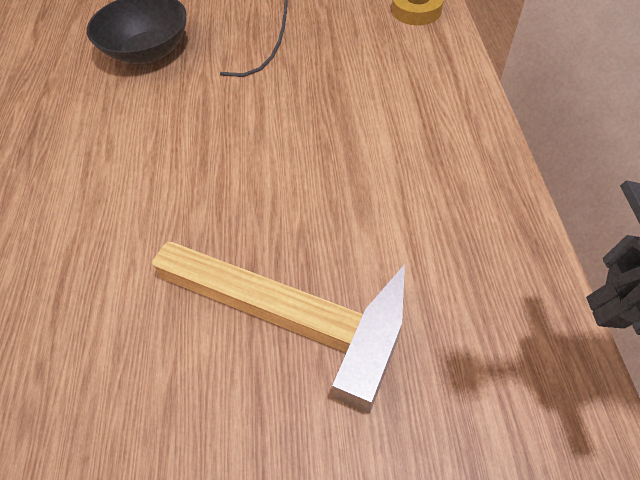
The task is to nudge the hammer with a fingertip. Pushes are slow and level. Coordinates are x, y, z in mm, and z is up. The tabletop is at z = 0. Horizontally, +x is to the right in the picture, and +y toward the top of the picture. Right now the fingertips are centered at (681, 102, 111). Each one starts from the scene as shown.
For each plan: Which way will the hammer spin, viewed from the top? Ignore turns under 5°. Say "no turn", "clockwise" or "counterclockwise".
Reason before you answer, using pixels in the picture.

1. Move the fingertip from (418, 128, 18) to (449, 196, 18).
Center of mass: (361, 339)
Path: (231, 339) to (271, 268)
Looking along the push, its line passes 101 mm left of the center of mass.
Pushing on the left turns it clockwise.
Answer: clockwise

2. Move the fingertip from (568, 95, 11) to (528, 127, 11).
Center of mass: (361, 339)
Path: (413, 377) to (361, 341)
The line of the push goes through the center of mass.
That leaves almost no lever to turn it.
Answer: no turn
